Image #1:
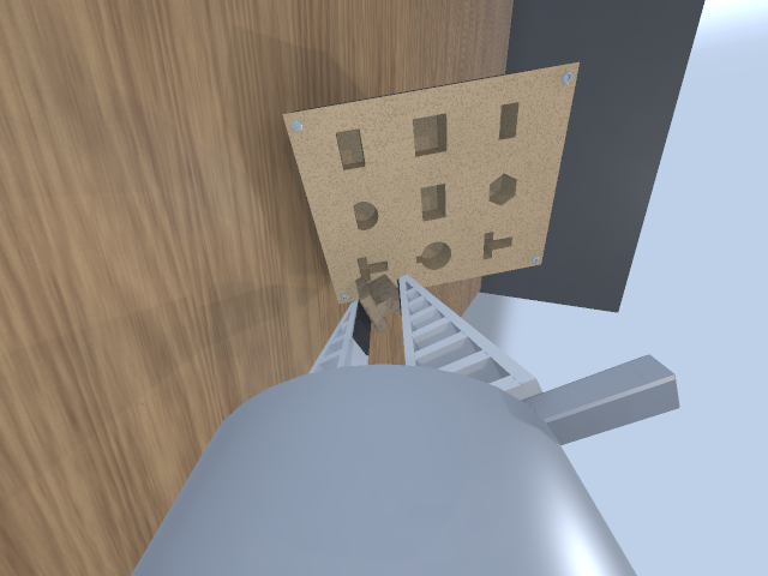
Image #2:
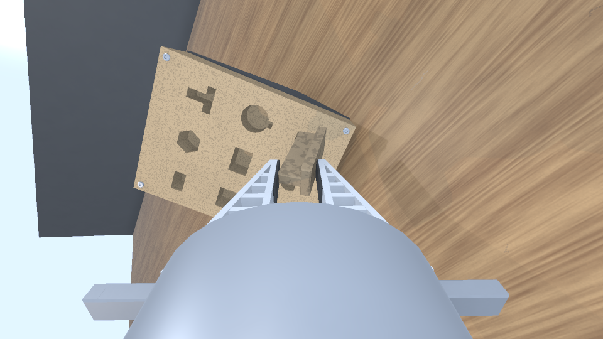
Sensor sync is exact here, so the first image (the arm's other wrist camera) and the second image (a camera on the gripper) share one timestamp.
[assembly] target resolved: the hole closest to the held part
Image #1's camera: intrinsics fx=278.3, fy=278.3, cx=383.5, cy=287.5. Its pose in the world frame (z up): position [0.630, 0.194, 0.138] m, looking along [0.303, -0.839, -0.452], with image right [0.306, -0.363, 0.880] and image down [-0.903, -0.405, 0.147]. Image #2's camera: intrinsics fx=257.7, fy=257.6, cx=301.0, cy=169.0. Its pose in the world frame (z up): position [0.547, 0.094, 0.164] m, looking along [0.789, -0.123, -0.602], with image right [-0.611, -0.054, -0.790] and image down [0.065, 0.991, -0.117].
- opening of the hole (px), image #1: (373, 268)
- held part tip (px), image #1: (374, 285)
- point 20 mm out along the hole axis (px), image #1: (377, 284)
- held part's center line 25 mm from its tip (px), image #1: (379, 294)
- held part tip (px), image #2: (312, 137)
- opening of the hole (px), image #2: (307, 140)
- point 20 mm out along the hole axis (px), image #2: (307, 146)
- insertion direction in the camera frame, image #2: [0.05, -0.32, 0.95]
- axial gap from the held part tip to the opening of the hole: 11 mm
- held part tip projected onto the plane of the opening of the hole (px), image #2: (312, 134)
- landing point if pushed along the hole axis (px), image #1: (373, 276)

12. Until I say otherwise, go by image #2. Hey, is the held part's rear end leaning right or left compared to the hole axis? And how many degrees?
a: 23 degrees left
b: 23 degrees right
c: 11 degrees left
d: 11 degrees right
c

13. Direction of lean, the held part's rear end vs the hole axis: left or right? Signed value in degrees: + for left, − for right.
11

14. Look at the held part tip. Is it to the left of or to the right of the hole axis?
right

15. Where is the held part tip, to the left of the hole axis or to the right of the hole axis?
right

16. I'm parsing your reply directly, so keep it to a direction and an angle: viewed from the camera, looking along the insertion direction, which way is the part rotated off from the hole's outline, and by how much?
counterclockwise 17°

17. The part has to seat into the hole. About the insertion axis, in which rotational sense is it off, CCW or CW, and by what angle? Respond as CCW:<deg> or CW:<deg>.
CCW:17

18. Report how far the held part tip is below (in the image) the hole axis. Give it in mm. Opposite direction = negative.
-5

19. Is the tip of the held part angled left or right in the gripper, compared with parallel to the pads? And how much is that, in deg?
14 degrees right

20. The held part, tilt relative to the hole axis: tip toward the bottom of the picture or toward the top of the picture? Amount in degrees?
16 degrees up
